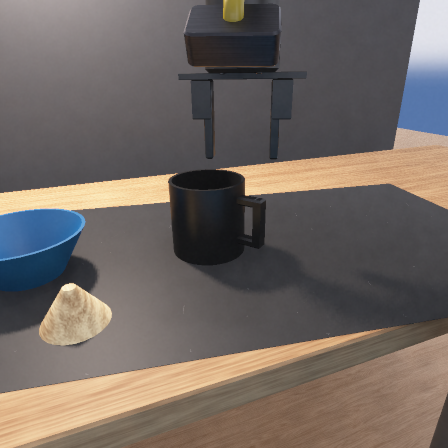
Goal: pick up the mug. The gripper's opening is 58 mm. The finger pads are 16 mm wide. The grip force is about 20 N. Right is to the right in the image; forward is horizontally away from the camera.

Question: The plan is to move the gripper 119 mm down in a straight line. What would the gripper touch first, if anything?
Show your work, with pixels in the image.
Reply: Path of the gripper's tip: [241, 157] to [241, 256]
Height above the table: 107 mm to -12 mm
After 102 mm, the body of the gripper hits the mug at [244, 181].
Answer: The mug
